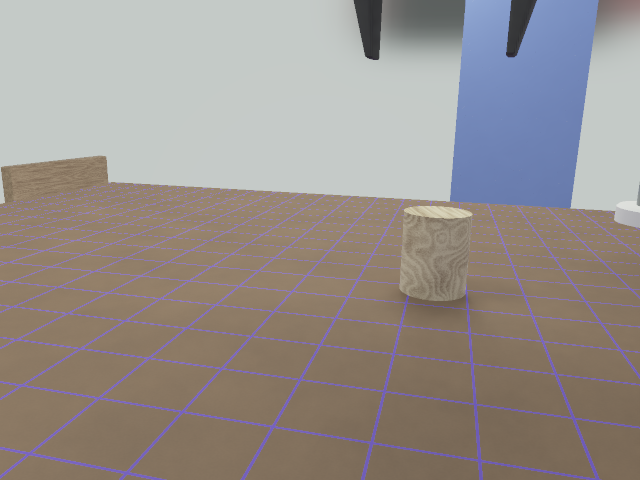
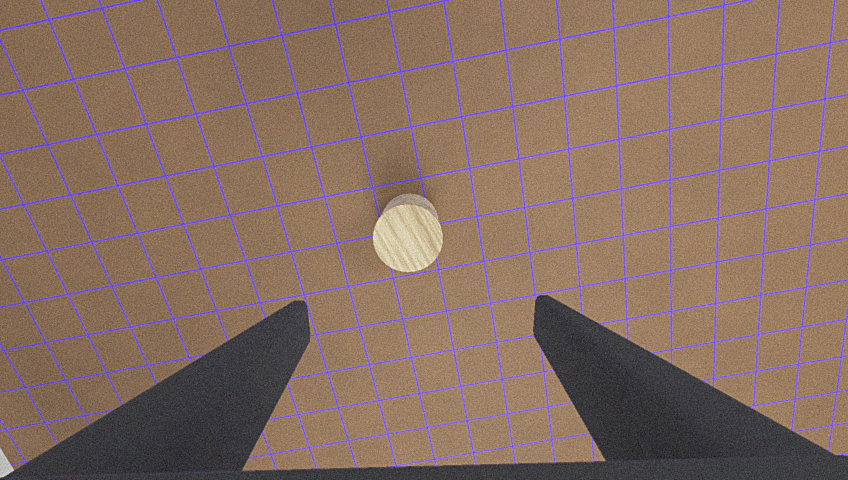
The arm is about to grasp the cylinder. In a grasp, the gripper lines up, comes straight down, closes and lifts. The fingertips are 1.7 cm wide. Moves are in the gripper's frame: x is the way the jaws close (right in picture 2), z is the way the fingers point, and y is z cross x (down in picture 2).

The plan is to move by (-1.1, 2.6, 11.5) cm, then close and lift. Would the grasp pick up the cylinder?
No.

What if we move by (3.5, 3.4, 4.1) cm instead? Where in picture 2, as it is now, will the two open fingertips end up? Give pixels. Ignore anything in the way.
(408, 341) and (571, 337)

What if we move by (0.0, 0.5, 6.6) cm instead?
(346, 271) and (495, 268)
